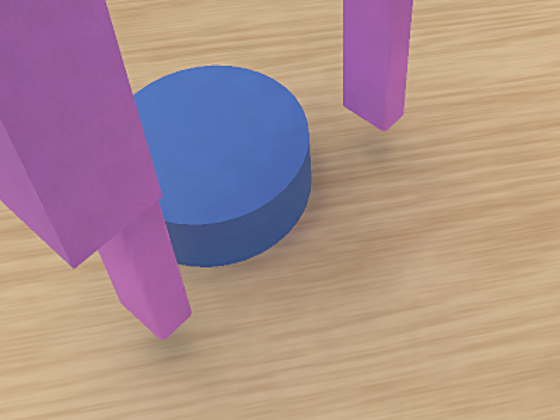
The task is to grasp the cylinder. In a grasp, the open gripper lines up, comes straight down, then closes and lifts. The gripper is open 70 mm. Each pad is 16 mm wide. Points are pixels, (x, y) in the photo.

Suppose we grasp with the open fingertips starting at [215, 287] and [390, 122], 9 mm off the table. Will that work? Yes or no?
No
